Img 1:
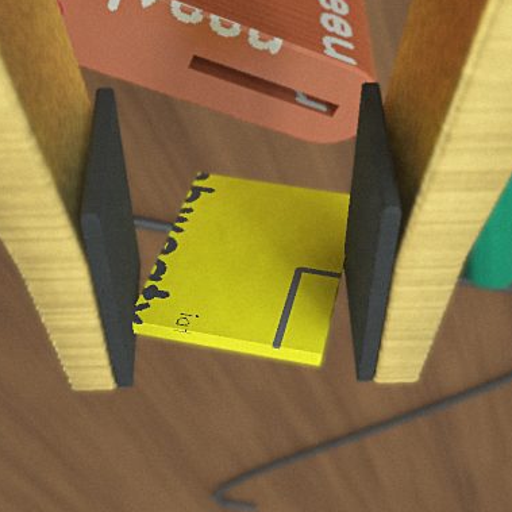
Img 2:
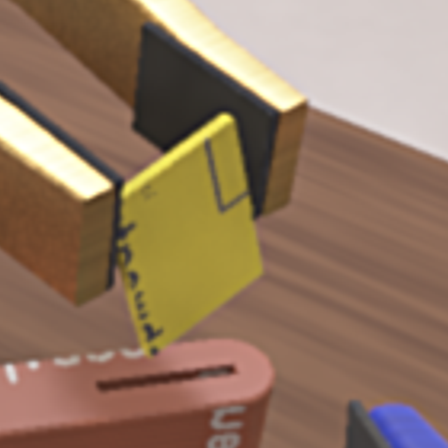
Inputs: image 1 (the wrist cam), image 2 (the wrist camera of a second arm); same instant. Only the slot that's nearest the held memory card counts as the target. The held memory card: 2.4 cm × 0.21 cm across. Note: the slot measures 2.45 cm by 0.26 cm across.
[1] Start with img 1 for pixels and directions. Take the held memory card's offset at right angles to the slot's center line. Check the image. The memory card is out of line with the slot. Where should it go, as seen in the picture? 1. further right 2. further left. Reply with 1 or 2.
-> 2
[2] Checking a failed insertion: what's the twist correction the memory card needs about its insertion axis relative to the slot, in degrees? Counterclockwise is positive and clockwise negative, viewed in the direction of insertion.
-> -24°
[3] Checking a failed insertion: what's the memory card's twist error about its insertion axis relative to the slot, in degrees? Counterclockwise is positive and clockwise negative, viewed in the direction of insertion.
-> 24°
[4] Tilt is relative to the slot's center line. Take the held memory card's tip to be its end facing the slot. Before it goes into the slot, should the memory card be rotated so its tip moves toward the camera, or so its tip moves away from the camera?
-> It should be rotated so its tip moves toward the camera.
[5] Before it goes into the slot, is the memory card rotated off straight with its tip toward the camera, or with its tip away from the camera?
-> It's rotated with its tip away from the camera.
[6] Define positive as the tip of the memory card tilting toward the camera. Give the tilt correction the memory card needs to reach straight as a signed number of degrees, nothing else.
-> 9
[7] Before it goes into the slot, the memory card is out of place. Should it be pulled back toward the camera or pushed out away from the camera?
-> Pulled back
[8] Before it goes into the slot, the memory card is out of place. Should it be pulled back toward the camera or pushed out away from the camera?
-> Pulled back
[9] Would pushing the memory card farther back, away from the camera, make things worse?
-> Yes
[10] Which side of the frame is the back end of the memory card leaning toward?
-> Left
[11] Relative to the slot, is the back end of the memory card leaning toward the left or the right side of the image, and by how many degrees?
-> Toward the left side, 14 degrees
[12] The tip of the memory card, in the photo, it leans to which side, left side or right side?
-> right
